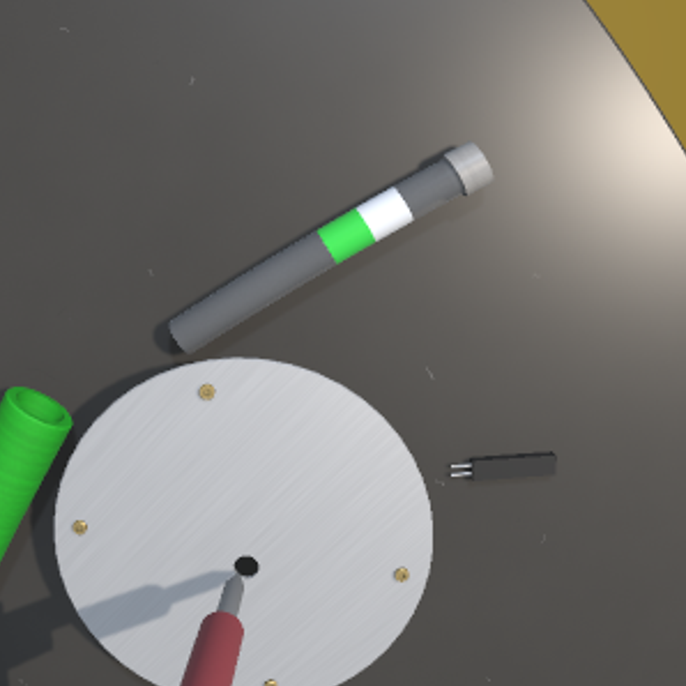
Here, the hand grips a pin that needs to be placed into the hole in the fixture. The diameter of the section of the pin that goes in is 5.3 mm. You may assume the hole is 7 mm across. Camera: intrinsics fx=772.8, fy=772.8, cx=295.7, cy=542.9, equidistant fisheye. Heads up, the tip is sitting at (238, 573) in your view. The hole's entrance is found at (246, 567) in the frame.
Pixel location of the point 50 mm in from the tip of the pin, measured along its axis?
(208, 676)

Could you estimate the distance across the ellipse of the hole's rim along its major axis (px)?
26 px

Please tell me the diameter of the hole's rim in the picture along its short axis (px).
23 px

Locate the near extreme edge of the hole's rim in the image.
(247, 555)

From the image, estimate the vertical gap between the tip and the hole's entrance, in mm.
2.0 mm

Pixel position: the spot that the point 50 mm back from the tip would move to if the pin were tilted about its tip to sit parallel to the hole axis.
(225, 678)

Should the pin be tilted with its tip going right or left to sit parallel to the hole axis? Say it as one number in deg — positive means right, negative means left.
-4

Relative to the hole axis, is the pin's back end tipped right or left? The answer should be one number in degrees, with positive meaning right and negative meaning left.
-4

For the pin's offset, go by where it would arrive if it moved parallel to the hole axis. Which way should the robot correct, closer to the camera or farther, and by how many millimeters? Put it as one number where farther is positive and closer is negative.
-1.3 mm

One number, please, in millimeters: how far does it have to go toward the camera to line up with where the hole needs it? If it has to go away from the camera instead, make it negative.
+1.3 mm

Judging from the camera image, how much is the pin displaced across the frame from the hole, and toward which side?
1.9 mm toward the left
